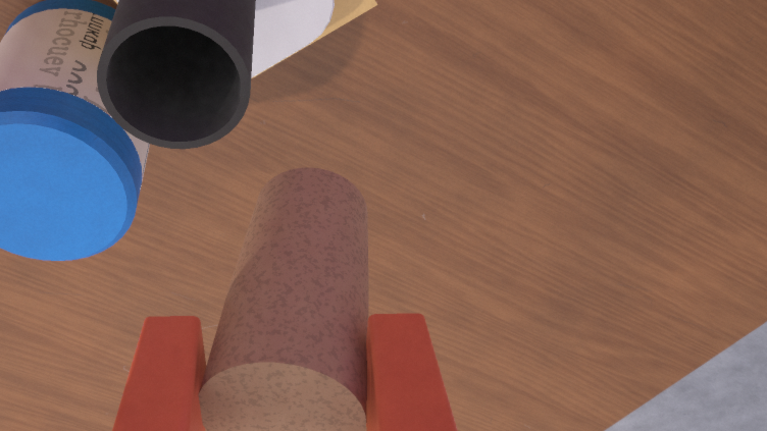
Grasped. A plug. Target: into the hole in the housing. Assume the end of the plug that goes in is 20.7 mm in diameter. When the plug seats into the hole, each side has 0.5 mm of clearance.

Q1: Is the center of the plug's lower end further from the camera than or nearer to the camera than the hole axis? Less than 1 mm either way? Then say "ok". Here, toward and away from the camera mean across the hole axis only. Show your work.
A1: Tip at (311, 212), hole at (174, 87)
Gap along the axis ≈ 11.2 mm
Pushed straight in, it lands at (310, 170)
Its miss has a component of 73.7 px further from the camera
Scale that way ≈ 4.9 px/mm
Offset = 73.7 / 4.9 = 15.0 mm
=> Further
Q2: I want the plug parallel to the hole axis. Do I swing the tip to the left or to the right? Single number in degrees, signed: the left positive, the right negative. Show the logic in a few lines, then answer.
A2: Tip at (311, 212)
30 mm back along its center line: (290, 351)
If it were straight, that would be at (317, 352)
The difference has a component of 26.2 px to the left
At about 7.2 px/mm, that's 26.2 / 7.2 = 3.6 mm
Its back end leans asin(3.6 / 30) = 7° that way, so its tip points to the right
=> 7
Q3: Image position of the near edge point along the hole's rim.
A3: (173, 26)
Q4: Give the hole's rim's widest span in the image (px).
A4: 136
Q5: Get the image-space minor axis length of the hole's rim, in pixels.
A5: 114
